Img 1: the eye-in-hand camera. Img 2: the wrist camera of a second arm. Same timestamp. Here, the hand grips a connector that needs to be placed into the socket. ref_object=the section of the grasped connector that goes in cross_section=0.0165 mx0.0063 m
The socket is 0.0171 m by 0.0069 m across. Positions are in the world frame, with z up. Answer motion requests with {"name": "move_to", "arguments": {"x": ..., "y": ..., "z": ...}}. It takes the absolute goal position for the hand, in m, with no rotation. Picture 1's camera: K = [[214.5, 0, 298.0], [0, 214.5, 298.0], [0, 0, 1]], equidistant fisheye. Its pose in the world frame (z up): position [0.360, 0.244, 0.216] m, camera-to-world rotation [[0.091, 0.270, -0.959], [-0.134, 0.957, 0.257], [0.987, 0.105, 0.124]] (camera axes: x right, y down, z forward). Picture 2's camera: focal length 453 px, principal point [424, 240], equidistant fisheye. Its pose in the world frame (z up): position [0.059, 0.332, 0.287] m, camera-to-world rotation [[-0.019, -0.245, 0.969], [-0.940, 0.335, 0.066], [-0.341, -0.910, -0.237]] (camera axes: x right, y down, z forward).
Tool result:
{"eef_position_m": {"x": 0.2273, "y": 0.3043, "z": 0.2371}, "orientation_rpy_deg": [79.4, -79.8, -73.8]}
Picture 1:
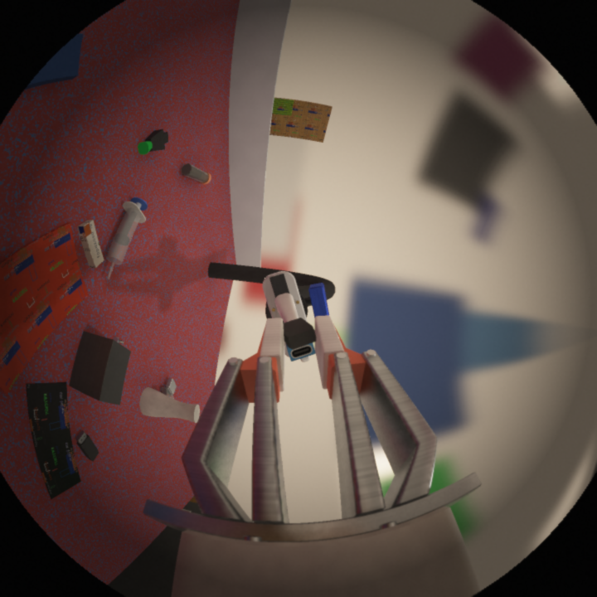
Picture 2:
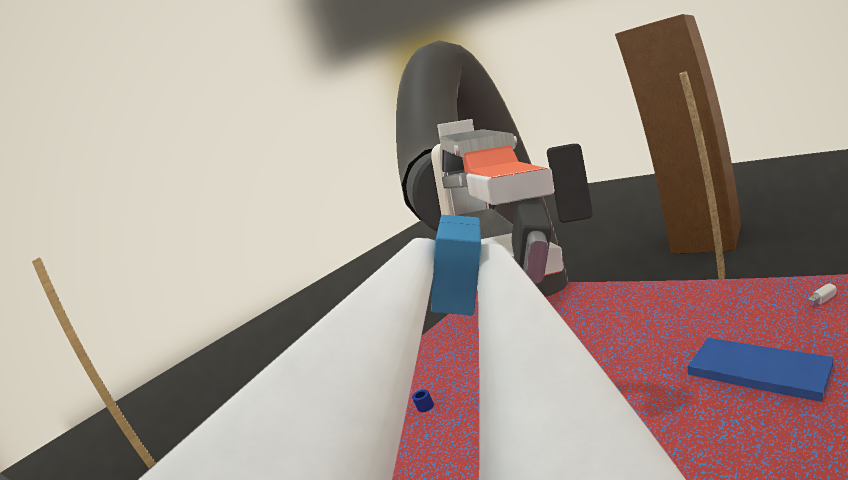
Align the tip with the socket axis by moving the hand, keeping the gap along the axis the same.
{"name": "move_to", "arguments": {"x": 0.2301, "y": 0.3276, "z": 0.2504}}

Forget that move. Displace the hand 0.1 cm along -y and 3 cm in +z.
{"name": "move_to", "arguments": {"x": 0.2273, "y": 0.3033, "z": 0.2671}}
